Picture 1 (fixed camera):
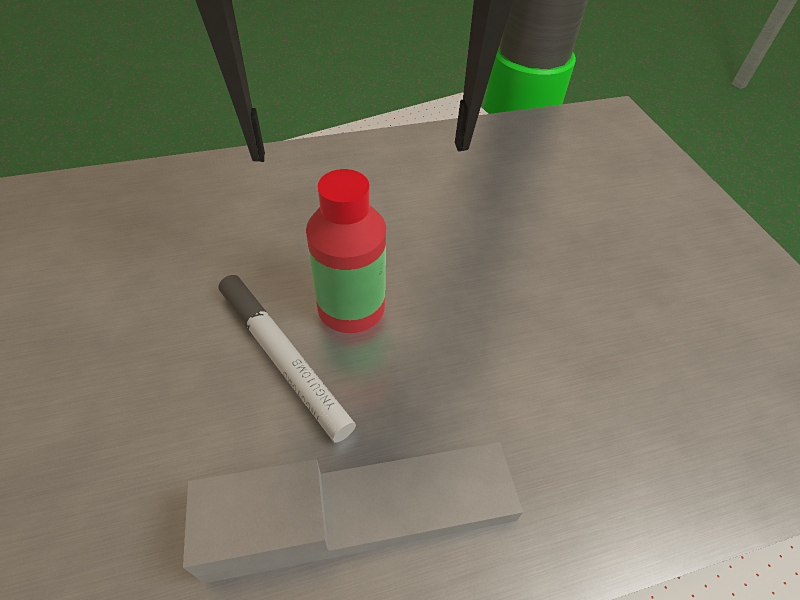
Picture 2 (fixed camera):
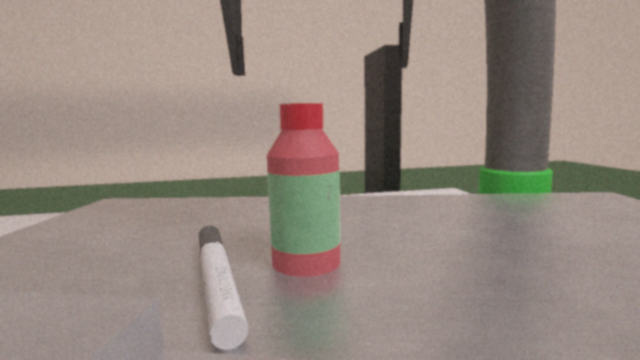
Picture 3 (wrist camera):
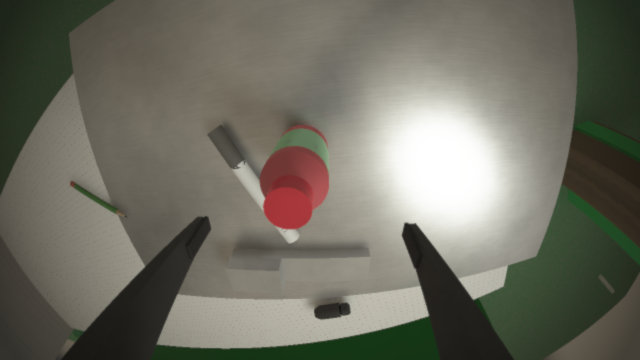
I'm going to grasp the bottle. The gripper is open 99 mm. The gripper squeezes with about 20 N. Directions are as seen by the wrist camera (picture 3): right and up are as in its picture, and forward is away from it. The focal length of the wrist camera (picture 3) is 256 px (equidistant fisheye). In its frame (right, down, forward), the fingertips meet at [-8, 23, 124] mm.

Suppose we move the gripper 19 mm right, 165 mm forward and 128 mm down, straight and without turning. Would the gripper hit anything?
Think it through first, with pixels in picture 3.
Path of the gripper's tip: [304, 227] to [329, 303]
Height above the table: 126 mm to 30 mm
Nothing is in the way.
Answer: No

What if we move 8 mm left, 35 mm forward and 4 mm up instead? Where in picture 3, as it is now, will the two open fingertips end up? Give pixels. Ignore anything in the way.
[219, 208] and [372, 213]

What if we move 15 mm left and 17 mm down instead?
[188, 250] and [373, 261]

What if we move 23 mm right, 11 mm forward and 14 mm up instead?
[255, 194] and [434, 198]

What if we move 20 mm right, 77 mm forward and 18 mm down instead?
[273, 230] and [395, 232]
